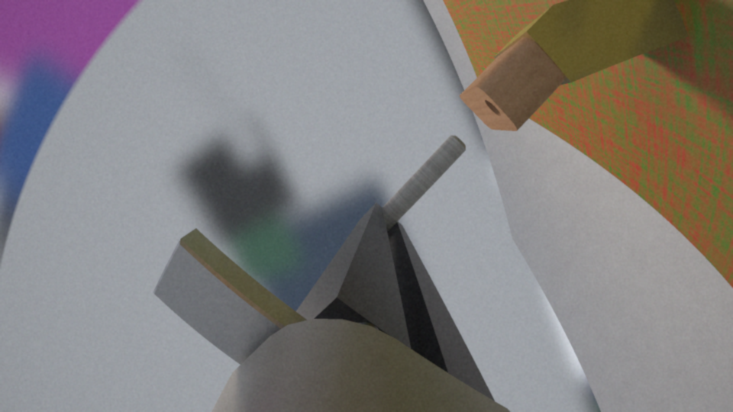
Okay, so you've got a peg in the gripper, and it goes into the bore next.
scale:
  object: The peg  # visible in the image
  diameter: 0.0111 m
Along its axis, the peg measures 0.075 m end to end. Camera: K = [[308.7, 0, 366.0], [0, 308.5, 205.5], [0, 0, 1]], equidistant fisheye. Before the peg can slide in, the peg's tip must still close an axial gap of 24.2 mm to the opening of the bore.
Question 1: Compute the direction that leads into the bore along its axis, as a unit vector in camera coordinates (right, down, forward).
[0.67, -0.68, -0.28]
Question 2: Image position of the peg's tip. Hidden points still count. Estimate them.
(460, 140)
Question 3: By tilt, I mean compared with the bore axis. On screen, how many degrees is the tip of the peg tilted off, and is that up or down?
2°, up
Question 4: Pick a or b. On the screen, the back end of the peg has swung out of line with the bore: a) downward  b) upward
a
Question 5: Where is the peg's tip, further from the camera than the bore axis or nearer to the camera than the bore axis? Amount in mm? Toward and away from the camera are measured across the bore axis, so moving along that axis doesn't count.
Unclear from this view: somewhere between 6.0 mm nearer and 4.0 mm further. A closer look or another angle would help.
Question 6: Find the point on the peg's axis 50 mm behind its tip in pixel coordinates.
(394, 209)
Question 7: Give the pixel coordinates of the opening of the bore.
(492, 108)
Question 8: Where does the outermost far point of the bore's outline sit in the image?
(491, 109)
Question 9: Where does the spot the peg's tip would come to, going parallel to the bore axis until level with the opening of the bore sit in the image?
(491, 108)
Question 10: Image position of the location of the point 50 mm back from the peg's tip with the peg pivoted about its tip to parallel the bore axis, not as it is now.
(393, 207)
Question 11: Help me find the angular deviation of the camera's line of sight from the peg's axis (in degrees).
83 deg
